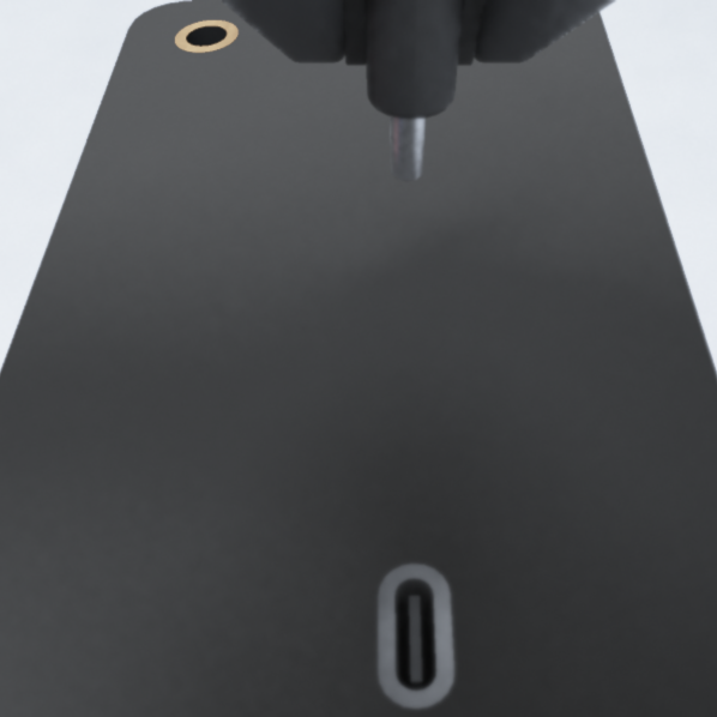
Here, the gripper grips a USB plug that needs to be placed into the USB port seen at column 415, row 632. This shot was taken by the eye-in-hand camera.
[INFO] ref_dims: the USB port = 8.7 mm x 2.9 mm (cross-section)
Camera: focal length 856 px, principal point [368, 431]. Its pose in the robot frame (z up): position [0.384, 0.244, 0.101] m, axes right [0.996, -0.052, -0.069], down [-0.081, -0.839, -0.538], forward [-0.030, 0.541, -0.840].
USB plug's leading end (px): [405, 153]
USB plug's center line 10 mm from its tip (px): [410, 29]
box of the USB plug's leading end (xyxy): [389, 126, 422, 182]
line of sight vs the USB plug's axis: 58 degrees
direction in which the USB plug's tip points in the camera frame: [0.00, 0.65, 0.76]
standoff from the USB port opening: 16.7 mm
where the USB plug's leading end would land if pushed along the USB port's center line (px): [411, 305]

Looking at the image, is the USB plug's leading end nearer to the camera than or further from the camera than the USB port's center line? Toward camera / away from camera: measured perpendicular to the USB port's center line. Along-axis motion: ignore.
further

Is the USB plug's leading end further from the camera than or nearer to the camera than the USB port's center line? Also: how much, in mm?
further, 33.8 mm

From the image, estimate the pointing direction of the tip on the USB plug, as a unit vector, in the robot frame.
[-0.08, -0.13, -0.99]

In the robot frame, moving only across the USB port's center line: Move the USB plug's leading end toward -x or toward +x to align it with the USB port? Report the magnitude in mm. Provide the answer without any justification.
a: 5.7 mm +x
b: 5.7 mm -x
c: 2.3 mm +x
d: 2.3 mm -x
d

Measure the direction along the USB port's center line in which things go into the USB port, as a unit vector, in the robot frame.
[-0.01, -0.10, -1.00]

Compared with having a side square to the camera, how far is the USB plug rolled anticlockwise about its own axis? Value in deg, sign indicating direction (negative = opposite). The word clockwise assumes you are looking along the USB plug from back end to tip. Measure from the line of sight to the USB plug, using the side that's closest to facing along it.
3

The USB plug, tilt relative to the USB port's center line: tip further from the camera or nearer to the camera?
nearer

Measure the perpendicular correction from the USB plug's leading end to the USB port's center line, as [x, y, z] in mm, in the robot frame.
[-2.3, -33.6, 3.3]

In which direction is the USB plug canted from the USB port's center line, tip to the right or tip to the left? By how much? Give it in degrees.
left, 4 degrees

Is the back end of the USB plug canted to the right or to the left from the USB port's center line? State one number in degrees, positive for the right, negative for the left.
4
